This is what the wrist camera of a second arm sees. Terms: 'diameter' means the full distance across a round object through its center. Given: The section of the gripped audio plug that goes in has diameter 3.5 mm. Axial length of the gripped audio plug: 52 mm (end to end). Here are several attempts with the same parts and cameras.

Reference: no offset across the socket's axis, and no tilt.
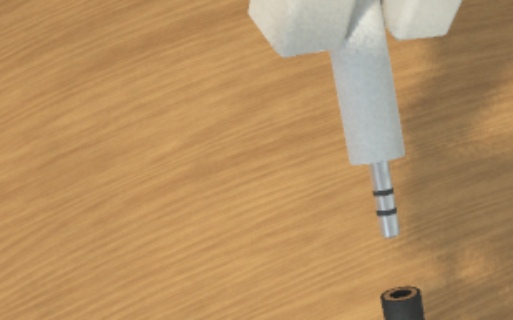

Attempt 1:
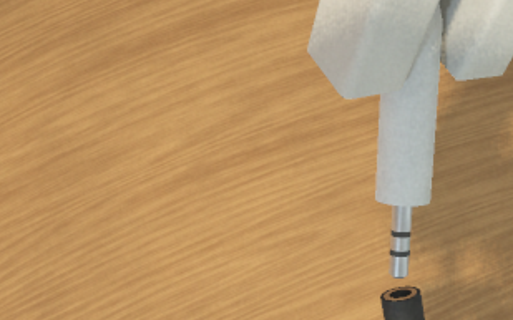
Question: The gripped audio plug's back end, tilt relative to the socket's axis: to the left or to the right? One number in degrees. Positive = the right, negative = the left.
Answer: +12
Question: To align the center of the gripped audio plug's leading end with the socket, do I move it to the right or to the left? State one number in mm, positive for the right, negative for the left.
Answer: 0

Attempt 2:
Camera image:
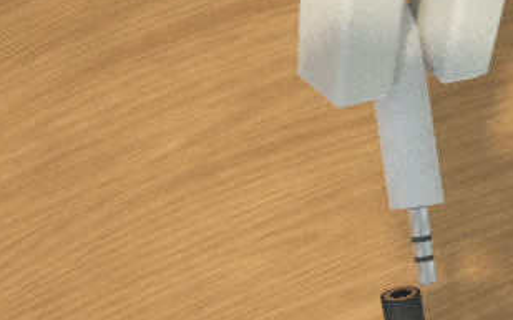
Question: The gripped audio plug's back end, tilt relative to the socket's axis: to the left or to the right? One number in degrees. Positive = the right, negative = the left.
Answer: +1
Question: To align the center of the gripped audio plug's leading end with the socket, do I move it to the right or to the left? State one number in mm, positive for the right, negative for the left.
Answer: -5

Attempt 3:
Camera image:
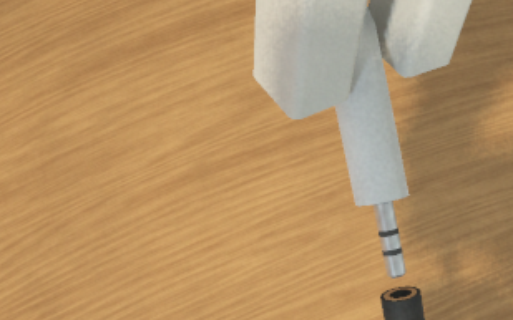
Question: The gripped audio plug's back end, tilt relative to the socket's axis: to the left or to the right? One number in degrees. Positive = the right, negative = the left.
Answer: -2
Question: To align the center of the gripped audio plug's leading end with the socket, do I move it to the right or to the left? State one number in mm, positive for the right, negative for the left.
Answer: 0

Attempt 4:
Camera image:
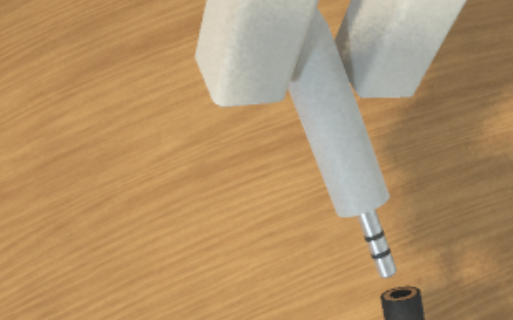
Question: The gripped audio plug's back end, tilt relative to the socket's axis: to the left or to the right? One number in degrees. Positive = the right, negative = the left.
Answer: -9
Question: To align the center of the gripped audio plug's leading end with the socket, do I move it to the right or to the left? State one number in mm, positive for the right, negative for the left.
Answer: +2

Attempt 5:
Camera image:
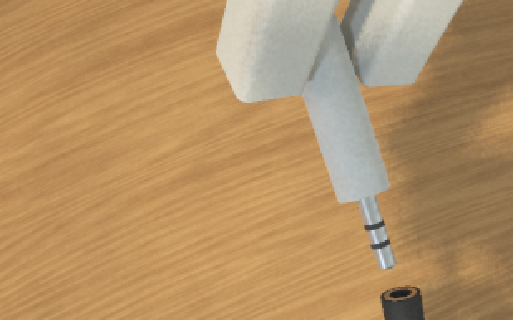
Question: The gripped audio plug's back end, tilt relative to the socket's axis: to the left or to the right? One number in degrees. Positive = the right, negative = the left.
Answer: -7
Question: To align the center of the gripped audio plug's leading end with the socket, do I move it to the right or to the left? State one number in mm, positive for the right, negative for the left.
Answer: +1

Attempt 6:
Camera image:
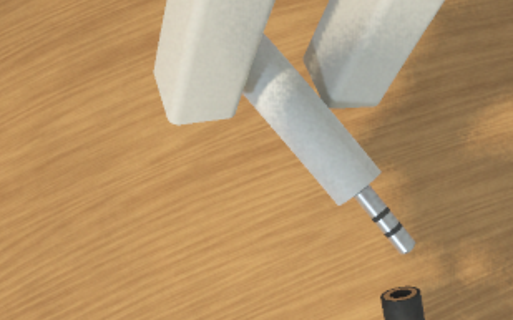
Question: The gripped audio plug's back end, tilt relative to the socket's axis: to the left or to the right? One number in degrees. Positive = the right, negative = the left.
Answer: -29
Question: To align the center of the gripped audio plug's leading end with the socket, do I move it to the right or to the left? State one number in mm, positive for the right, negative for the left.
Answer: -3

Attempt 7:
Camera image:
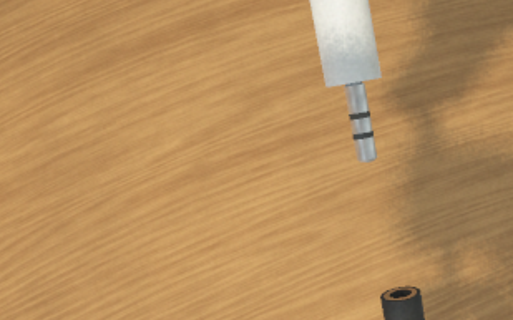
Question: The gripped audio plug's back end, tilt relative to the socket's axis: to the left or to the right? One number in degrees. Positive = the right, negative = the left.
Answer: 0
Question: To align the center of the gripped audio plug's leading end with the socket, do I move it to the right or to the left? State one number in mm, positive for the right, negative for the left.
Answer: +2
